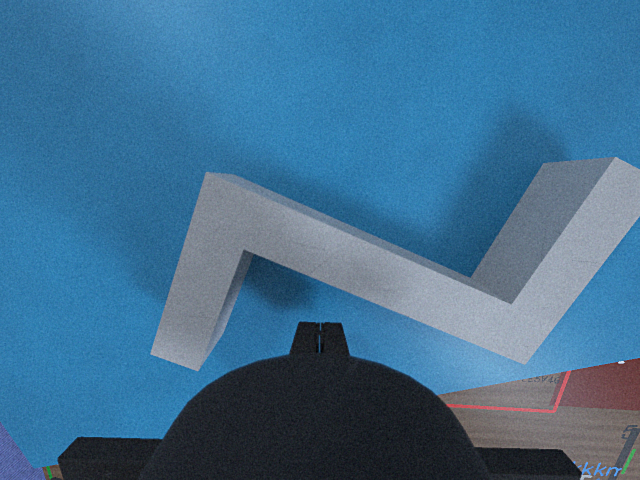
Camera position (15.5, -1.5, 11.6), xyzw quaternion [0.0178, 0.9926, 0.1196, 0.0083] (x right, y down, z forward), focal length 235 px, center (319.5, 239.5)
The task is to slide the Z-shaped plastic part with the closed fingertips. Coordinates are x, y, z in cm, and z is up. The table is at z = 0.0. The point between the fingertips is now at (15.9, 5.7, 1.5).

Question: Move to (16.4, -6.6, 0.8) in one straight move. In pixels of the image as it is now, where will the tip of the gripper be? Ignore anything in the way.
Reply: (297, 50)

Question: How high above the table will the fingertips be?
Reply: 0.8 cm

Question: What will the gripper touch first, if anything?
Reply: The Z-shaped plastic part
